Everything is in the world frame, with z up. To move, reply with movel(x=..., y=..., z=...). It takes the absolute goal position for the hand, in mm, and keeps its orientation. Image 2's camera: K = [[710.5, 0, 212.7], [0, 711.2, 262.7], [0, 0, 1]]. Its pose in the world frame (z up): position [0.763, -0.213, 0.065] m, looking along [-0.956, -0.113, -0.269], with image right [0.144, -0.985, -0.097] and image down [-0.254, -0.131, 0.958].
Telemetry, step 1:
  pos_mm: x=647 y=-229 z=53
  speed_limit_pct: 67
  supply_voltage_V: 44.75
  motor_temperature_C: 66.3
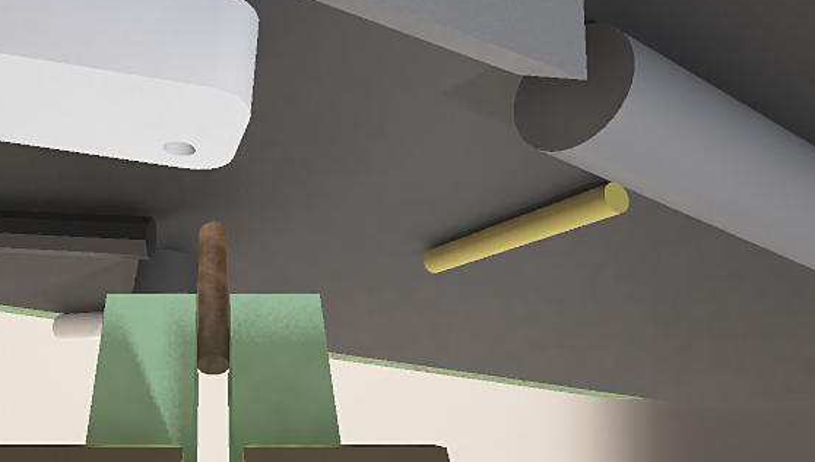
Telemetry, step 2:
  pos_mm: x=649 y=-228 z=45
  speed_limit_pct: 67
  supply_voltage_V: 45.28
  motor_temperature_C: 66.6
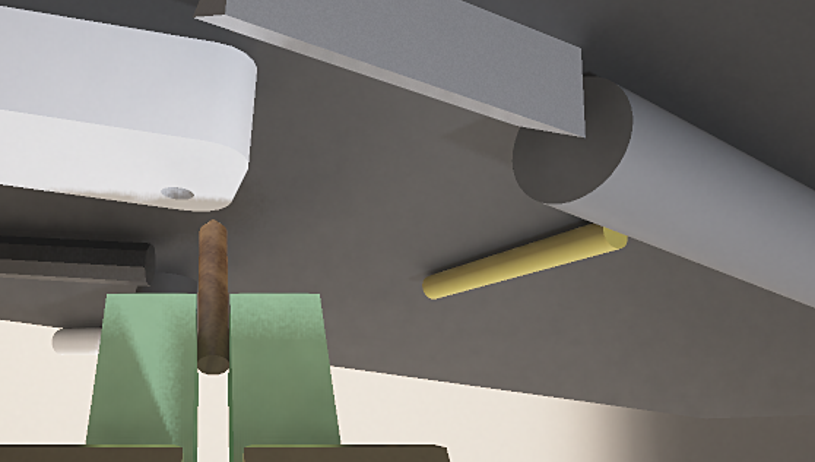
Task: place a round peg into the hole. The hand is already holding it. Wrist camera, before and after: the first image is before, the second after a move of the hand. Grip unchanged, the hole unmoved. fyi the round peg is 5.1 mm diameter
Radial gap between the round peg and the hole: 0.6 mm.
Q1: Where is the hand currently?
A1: x=649 y=-228 z=45

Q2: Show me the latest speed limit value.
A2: 67%

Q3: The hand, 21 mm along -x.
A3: movel(x=628, y=-228, z=45)
